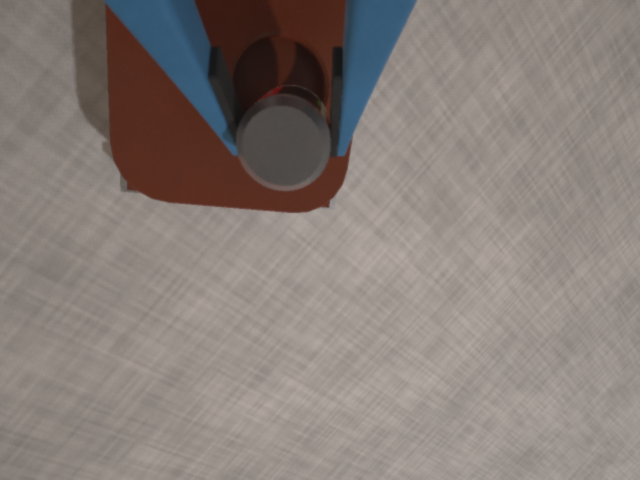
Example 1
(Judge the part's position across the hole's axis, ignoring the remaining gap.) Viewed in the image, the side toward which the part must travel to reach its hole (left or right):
Left
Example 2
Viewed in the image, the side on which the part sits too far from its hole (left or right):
Right
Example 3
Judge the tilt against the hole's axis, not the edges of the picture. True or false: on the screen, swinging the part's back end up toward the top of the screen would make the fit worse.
False
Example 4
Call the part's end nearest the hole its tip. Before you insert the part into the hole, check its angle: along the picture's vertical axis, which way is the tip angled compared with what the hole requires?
Up
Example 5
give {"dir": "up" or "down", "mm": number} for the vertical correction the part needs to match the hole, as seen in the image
{"dir": "up", "mm": 11.5}
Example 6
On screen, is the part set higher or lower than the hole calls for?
lower
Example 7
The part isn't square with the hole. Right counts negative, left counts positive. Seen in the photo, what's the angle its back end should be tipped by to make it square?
-11.0°
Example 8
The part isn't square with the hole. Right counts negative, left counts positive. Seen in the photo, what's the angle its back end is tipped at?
11.0°
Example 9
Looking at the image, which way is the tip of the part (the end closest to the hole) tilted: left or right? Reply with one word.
right
